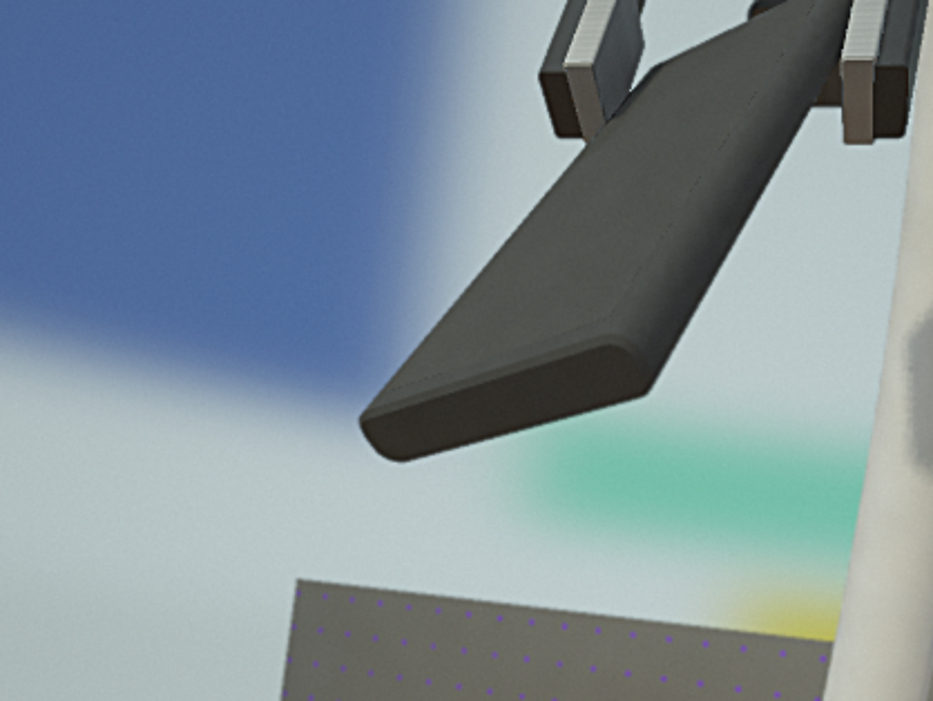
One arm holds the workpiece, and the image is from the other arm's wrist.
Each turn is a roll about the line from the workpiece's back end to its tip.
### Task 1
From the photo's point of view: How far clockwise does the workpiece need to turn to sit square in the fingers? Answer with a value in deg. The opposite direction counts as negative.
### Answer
22
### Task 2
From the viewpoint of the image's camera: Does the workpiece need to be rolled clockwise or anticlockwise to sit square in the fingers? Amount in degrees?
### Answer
22° clockwise
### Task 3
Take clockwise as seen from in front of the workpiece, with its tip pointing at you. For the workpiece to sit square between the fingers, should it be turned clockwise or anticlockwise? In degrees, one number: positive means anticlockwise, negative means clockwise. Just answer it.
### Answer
-22
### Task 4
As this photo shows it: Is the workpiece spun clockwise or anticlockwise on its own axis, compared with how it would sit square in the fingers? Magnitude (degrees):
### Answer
22° anticlockwise
